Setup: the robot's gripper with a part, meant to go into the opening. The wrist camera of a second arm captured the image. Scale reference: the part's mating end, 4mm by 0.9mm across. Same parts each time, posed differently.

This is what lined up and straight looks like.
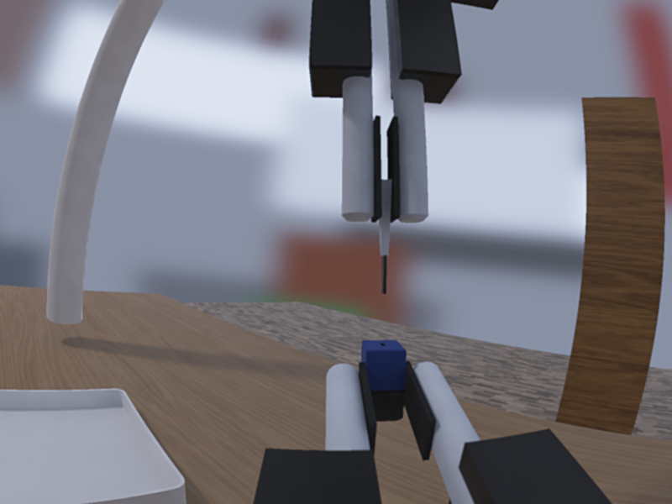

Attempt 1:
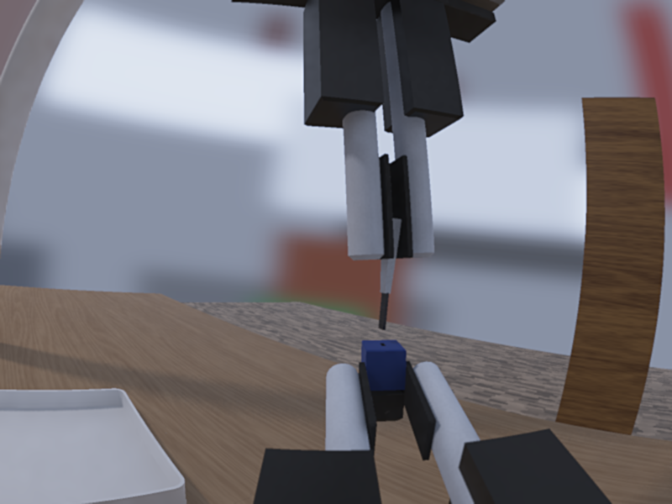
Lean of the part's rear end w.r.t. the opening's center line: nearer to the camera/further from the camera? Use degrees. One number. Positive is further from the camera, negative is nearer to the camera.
1

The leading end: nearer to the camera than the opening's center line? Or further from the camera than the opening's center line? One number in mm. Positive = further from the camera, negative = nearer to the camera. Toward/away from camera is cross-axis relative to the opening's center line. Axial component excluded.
2.4

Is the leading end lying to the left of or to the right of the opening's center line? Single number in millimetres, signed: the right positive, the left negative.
-0.4

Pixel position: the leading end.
[381, 329]

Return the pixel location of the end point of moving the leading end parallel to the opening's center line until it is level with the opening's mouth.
[381, 342]

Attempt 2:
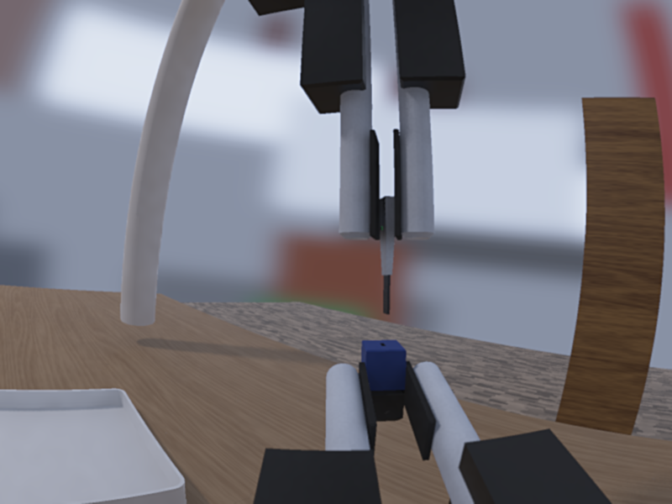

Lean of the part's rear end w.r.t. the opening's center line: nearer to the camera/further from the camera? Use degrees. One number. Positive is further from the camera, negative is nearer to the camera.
0

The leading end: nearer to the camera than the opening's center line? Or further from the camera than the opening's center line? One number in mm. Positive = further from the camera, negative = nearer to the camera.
-3.5

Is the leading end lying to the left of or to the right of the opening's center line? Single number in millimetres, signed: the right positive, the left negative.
0.8

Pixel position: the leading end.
[386, 313]

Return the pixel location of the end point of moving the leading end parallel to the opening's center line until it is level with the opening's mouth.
[385, 346]

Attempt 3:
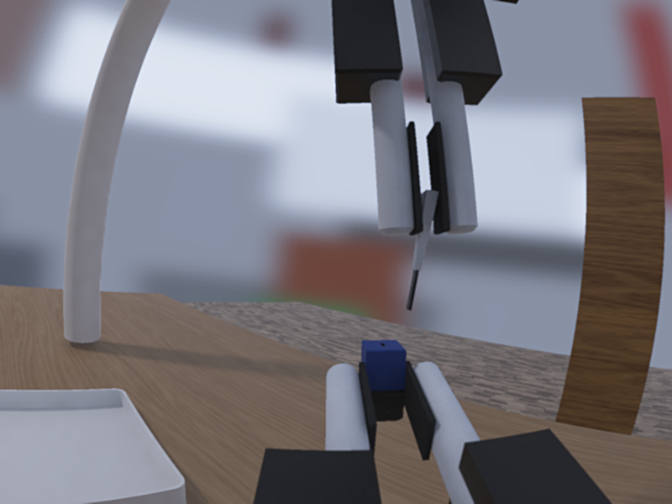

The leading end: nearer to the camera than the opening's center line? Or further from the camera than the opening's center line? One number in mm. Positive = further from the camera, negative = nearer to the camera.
-6.6

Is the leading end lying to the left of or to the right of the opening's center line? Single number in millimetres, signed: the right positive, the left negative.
7.6

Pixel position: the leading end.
[408, 309]

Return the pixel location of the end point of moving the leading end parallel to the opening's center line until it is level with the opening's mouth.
[407, 349]
